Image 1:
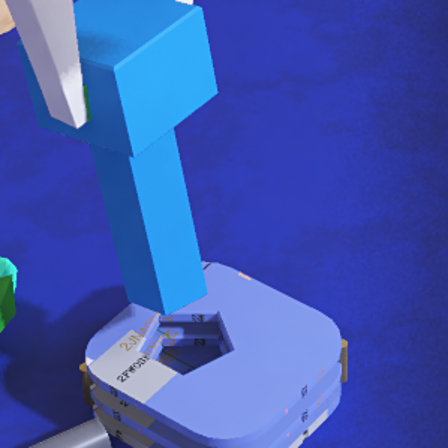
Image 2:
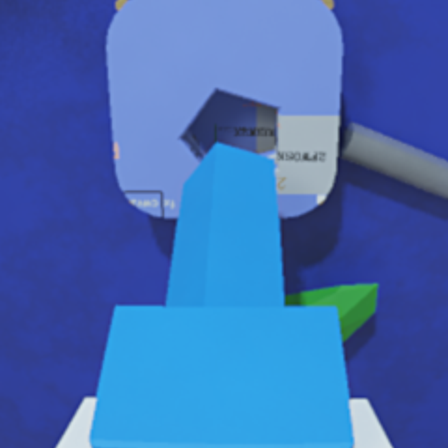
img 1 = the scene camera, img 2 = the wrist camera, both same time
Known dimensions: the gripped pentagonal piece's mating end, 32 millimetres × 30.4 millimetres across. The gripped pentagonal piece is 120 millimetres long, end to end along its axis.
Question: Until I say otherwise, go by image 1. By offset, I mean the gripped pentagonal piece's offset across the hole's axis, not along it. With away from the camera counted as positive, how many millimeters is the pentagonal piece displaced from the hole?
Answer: 5 mm
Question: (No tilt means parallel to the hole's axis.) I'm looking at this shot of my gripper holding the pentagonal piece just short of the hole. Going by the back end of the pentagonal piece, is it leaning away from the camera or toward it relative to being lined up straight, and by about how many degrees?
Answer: Away from the camera, 6°
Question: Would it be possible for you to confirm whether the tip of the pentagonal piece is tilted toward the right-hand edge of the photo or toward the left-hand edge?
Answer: It is tilted toward the right-hand edge.
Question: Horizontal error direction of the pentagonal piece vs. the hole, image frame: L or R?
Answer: L
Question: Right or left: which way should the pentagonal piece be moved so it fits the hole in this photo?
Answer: right
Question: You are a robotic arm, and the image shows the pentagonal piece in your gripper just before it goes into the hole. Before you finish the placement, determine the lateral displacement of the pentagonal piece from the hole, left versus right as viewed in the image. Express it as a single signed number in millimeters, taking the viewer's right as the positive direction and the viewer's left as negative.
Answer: -5 mm
